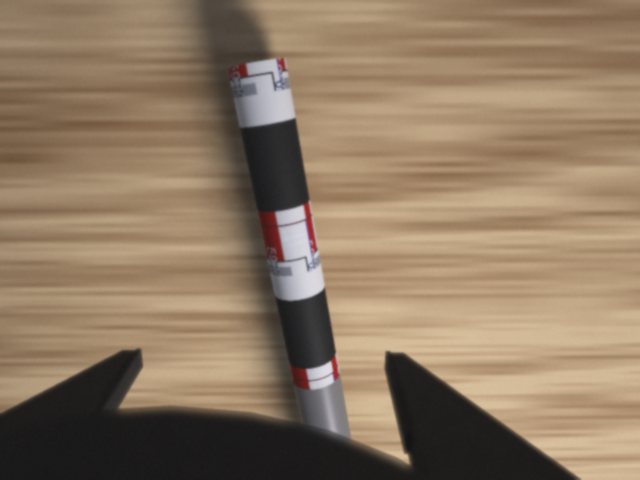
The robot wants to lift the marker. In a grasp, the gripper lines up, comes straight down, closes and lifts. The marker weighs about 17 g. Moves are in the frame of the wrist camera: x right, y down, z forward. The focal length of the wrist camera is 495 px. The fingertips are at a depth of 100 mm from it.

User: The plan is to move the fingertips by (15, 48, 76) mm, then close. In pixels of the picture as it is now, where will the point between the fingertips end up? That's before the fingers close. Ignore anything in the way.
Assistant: (331, 440)

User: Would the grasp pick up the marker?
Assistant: Yes.

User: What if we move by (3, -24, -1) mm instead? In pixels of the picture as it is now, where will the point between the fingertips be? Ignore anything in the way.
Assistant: (277, 240)

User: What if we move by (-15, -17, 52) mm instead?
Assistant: (234, 262)

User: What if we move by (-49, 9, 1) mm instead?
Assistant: (27, 399)
